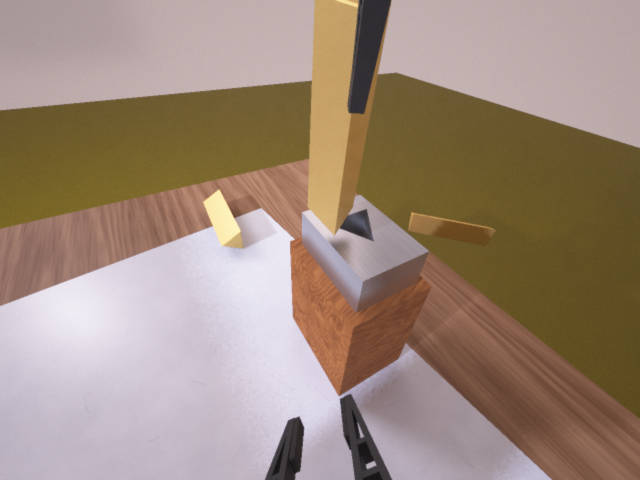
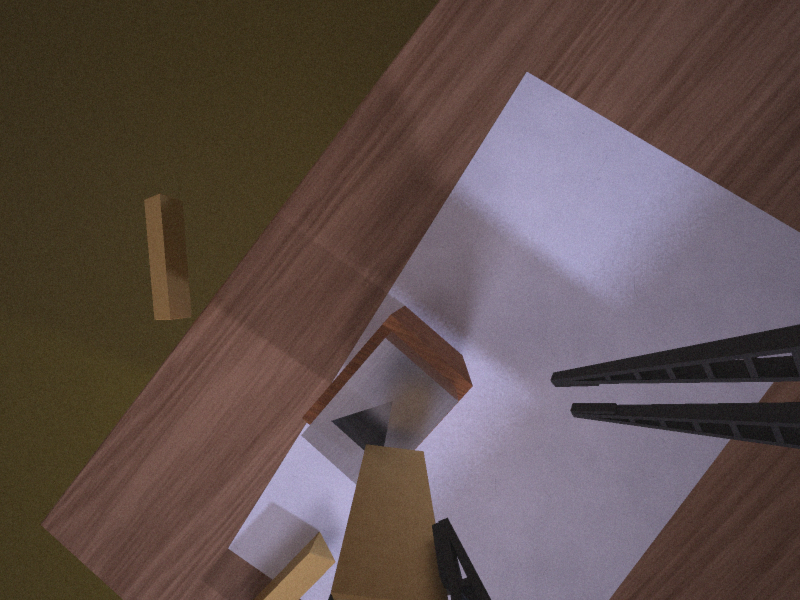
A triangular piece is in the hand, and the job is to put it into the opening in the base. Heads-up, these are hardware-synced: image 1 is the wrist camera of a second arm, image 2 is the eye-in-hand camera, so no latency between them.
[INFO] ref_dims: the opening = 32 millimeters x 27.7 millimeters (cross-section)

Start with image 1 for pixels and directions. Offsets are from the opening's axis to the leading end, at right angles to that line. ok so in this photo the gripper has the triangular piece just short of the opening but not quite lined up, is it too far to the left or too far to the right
too far to the left
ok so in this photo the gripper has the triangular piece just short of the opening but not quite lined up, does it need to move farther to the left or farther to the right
farther to the right
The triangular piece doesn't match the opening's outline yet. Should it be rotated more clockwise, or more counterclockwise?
It should be rotated more counterclockwise.
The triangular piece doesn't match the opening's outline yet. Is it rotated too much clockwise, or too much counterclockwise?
It's rotated too much clockwise.
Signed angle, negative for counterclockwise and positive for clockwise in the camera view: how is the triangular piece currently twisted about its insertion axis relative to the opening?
26°
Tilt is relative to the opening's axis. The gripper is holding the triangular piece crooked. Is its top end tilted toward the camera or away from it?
toward
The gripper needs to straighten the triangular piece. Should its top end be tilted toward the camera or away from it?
away
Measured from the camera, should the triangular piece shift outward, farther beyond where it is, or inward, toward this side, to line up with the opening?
Outward
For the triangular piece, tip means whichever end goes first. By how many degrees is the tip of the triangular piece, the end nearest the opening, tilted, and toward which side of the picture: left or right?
2° to the left
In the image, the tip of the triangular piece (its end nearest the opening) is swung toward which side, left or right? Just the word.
left
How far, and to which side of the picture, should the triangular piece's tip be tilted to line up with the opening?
2° to the right
